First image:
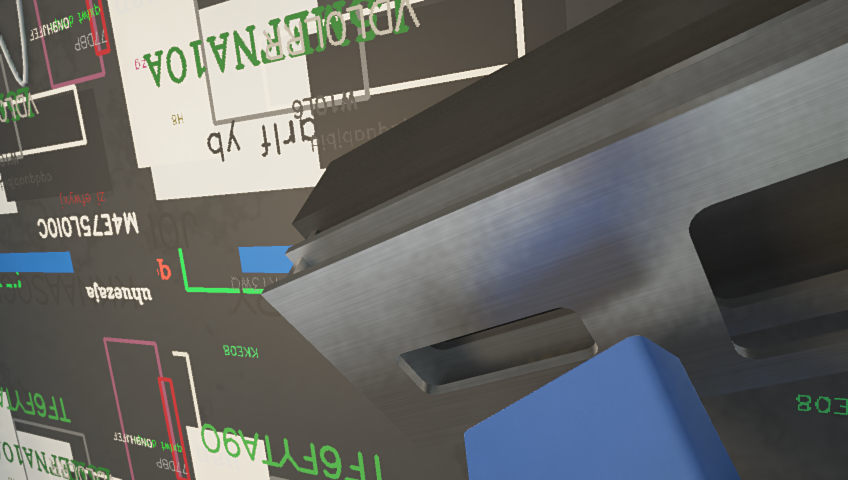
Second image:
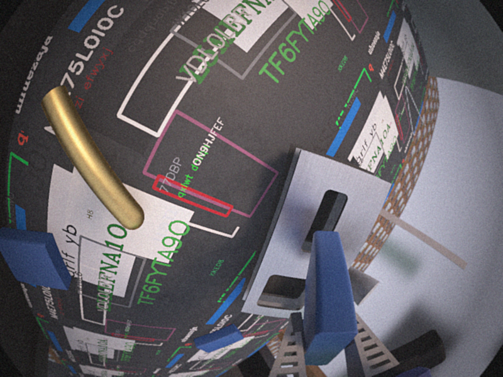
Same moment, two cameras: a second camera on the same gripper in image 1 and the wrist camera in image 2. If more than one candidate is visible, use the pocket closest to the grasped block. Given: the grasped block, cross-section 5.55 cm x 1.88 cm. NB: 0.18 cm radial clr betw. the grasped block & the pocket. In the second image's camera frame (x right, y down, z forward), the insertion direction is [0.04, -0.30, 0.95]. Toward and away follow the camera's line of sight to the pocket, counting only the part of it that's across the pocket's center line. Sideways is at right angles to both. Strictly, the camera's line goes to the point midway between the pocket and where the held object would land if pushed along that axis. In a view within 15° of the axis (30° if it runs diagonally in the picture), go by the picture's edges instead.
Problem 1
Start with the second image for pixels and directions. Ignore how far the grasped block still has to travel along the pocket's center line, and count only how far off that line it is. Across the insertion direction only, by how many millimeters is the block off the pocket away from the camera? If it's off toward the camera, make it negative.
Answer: +14.4 mm

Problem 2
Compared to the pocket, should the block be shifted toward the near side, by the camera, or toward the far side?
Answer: Toward the near side, 14.4 mm.

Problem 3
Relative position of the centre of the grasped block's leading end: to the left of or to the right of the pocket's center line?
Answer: Left

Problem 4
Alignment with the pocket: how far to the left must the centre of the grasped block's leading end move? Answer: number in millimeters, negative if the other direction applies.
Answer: -15.3

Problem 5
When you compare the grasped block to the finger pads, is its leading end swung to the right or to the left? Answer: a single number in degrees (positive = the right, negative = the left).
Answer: 12

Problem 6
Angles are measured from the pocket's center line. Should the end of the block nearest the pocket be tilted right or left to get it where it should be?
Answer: left

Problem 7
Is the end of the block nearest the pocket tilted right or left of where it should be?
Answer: right

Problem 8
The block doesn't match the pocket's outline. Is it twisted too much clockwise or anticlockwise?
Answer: anticlockwise

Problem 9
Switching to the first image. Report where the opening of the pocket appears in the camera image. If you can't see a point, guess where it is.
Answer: [491, 356]

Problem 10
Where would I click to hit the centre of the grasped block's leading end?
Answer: [562, 399]

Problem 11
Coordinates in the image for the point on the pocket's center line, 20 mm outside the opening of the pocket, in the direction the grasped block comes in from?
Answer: [487, 415]

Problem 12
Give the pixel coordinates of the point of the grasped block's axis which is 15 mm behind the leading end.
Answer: [579, 461]

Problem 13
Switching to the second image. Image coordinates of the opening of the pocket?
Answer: [324, 224]

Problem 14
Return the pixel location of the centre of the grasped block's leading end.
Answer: [321, 259]

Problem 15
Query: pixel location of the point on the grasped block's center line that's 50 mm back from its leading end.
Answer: [323, 315]

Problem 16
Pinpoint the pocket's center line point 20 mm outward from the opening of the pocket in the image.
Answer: [332, 237]

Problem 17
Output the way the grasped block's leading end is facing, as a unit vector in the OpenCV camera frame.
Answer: [0.24, -0.36, 0.90]

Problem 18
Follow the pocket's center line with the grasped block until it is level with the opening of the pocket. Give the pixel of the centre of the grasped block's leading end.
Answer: [315, 245]

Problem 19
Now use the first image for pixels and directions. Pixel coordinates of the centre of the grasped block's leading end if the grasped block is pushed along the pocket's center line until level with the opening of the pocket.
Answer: [557, 337]

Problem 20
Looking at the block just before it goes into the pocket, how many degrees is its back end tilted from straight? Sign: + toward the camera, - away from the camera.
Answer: -6°

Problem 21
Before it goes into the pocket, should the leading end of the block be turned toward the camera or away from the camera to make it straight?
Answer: away

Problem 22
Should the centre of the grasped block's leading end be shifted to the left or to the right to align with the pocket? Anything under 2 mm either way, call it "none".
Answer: Left

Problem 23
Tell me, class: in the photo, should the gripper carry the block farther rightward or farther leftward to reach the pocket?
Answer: It should carry it farther leftward.
